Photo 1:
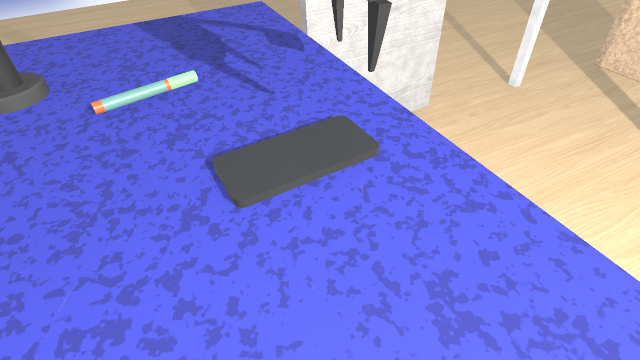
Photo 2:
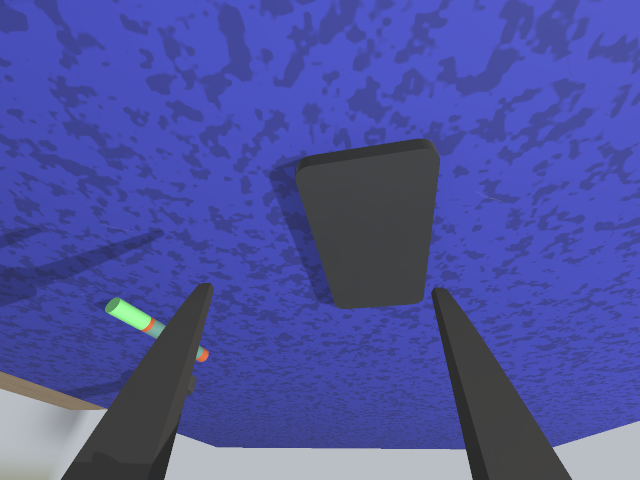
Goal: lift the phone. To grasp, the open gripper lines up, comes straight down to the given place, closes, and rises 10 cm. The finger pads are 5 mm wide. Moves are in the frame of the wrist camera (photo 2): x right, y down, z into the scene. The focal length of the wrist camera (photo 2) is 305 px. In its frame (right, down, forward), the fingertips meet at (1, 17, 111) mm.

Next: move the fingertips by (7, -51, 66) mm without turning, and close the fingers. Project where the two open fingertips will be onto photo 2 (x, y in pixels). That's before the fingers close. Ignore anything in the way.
(264, 180) and (402, 182)

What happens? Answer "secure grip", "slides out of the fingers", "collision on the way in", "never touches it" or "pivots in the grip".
collision on the way in
